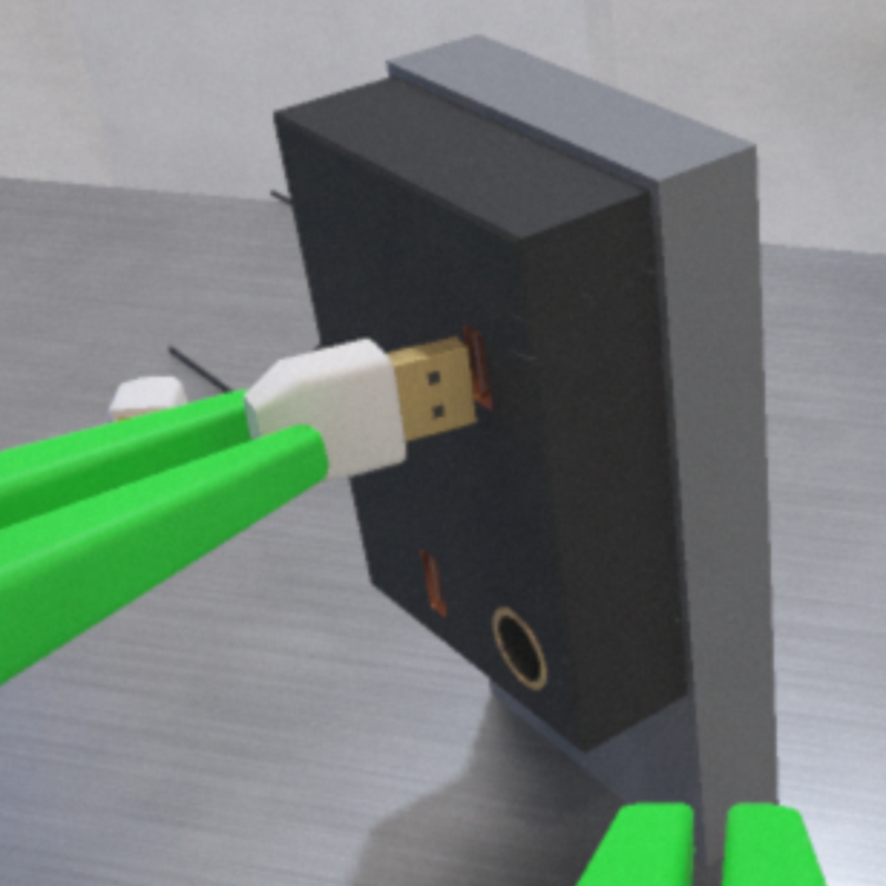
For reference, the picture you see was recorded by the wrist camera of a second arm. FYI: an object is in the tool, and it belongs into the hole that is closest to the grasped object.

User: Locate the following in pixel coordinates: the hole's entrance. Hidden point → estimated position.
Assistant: [477, 367]

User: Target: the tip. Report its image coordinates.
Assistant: [466, 379]

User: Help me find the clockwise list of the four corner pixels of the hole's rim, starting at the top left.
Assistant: [462, 323], [481, 334], [493, 411], [473, 399]

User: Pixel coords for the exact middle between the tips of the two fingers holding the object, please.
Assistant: [293, 429]

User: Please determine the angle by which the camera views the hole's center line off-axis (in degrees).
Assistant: 64

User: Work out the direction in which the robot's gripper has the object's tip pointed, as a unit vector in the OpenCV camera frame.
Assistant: [0.85, -0.30, 0.43]

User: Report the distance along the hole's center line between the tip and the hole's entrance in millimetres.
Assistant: 2.7 mm

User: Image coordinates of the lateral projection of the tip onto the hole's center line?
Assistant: [462, 374]

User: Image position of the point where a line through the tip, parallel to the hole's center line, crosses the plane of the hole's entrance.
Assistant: [482, 373]

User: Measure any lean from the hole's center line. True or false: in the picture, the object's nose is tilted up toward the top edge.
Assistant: False

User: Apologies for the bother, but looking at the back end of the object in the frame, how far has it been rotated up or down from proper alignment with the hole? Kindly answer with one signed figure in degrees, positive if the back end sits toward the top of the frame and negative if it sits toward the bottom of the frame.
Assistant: +8°

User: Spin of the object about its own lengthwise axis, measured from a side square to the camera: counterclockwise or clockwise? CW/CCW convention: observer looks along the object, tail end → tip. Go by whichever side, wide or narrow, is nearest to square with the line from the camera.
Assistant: clockwise

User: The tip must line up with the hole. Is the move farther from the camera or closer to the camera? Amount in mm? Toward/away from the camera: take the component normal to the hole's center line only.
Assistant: 0.7 mm farther

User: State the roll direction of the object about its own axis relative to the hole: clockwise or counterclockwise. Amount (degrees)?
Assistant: 3 degrees counterclockwise

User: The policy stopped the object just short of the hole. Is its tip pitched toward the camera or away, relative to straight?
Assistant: Its tip is pitched toward the camera.

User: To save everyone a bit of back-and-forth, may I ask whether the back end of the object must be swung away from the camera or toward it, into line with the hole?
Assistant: Toward
